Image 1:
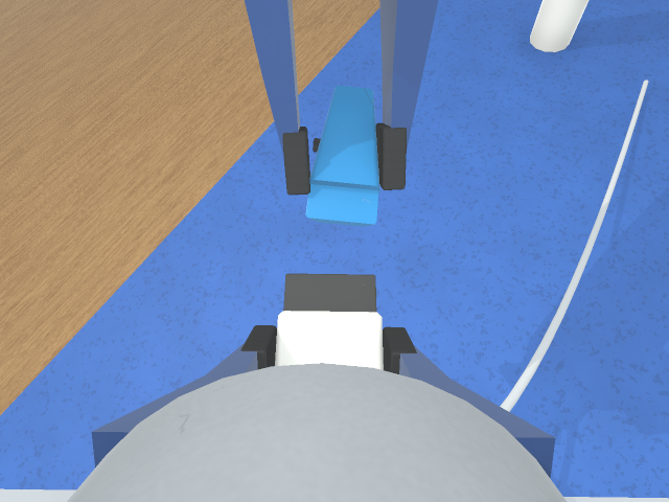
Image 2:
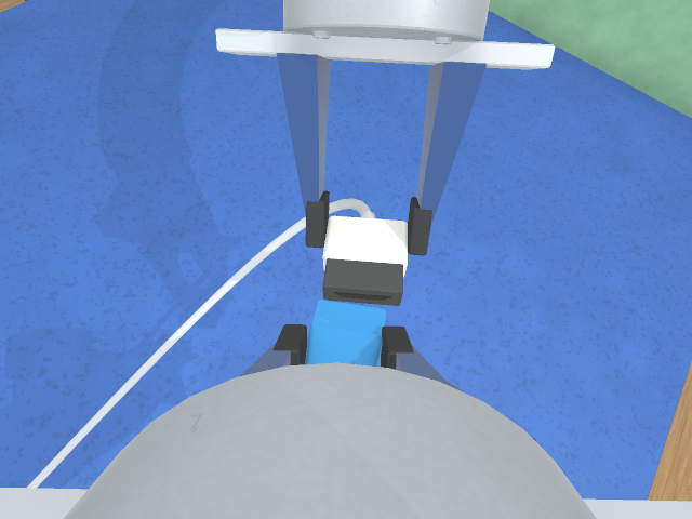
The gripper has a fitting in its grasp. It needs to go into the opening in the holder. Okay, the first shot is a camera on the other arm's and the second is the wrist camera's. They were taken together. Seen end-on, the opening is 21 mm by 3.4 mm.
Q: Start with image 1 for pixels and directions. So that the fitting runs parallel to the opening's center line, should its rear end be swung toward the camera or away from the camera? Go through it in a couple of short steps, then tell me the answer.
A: Tip at [340, 222]
30 mm back along its center line: [349, 133]
If it were straight, that would be at [341, 136]
The difference has a component of 4.2 px toward the camera
At about 1.99 px/mm, that's 4.2 / 1.99 = 2.1 mm
Its rear end leans asin(2.1 / 30) = 4° that way, so its tip points away from the camera
=> Away

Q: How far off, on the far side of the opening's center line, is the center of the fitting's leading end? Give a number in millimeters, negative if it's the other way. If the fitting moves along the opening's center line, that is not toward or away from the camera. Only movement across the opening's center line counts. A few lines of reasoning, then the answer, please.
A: Image 1: tip at [340, 222], opening at [330, 278]
Image 2: tip at [352, 306], opening at [362, 296]
Let g be the gap along the axis, d the offset away from image 1's camera, and s the offset to the right in image 1
s ≈ 2.8 mm
In image 1 it looks 16.2 mm out along the axis: 0.96 g - 0.27 d = 16.2
In image 2 it looks 3.3 mm out along the axis: 0.86 g + 0.5 d = 3.3
Solving: g = 12.6 mm, d = -15.1 mm
=> -15.1

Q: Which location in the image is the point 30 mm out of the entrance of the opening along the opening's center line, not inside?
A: [332, 194]

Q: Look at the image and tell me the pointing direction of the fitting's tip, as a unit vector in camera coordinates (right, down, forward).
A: [-0.10, 0.96, -0.27]

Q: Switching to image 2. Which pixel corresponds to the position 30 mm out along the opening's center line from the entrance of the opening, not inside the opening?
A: [355, 381]

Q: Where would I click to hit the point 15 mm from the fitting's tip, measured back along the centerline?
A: [343, 351]

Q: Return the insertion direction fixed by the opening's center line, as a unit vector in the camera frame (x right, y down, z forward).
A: [0.09, -0.81, 0.58]

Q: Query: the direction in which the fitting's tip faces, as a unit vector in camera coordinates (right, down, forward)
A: [0.18, -0.76, 0.63]

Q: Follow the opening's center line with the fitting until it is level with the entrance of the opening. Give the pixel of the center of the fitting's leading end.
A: [355, 272]

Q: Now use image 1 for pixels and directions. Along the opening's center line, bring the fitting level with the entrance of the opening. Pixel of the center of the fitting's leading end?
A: [340, 263]

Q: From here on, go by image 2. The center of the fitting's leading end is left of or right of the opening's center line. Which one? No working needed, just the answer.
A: Left

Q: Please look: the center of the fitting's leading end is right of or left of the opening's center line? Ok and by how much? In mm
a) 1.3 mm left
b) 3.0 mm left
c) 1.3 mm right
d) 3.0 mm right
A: b

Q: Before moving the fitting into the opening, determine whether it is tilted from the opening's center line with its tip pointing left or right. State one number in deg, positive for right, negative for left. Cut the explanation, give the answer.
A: 5

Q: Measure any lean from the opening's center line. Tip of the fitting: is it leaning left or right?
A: Right.
